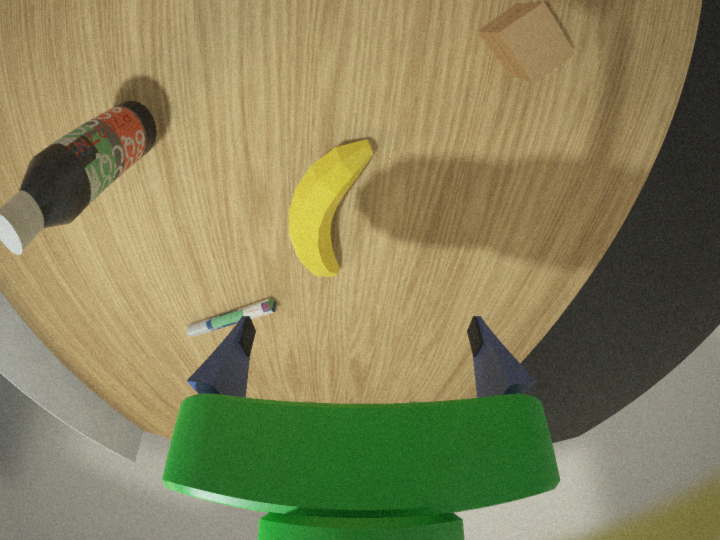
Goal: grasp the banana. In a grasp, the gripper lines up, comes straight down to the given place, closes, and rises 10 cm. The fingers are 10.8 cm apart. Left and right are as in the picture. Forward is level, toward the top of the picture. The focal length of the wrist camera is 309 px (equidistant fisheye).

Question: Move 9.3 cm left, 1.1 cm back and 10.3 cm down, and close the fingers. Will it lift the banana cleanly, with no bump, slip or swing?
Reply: No

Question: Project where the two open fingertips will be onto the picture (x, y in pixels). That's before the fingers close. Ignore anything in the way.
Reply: [186, 226] and [309, 221]

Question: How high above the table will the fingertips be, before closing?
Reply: 2.0 cm

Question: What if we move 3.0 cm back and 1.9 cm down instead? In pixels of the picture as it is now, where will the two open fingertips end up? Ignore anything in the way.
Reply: [272, 327] and [449, 327]

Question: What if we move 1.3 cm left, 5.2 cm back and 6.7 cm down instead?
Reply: [274, 294] and [416, 294]
